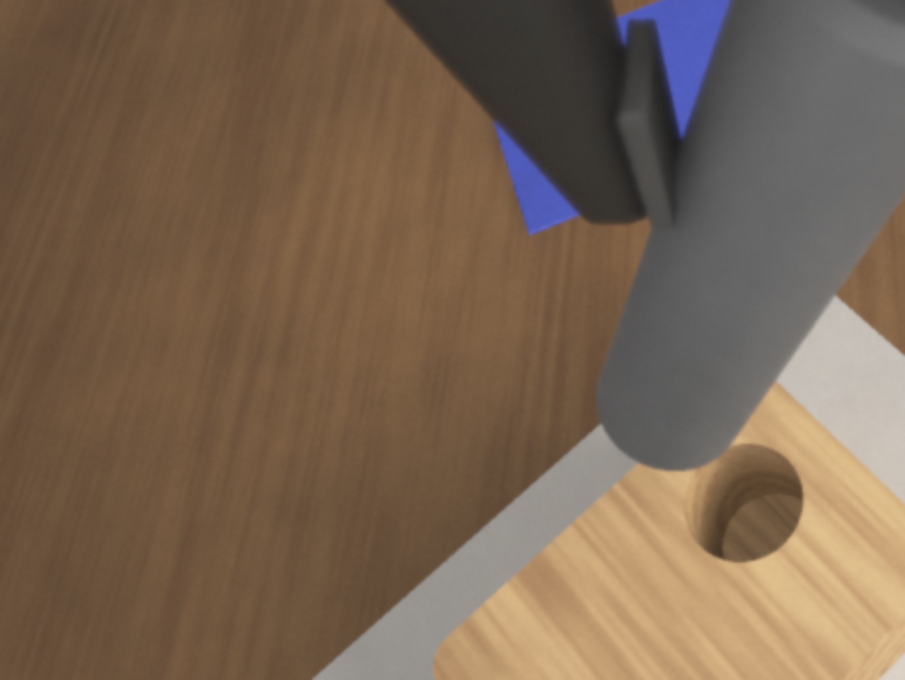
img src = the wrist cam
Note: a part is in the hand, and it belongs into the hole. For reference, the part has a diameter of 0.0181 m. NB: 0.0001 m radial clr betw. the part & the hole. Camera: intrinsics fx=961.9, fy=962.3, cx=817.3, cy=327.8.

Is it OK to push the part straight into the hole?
No. Swing the part's tail end 26.4° left and 4.2° down in the image, pivoting on its leading end. Move the part 3 mm right and 3 mm down in the image. Then push it straight in.
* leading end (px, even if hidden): (668,406)
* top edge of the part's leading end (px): (671,352)
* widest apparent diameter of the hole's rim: 123 px
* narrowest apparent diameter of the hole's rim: 114 px
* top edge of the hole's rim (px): (745,443)
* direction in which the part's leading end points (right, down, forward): [-0.33, 0.47, 0.82]
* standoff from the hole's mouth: 32 mm
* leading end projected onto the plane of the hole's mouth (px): (722,481)
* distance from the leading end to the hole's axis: 5 mm
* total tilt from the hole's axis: 26.7°
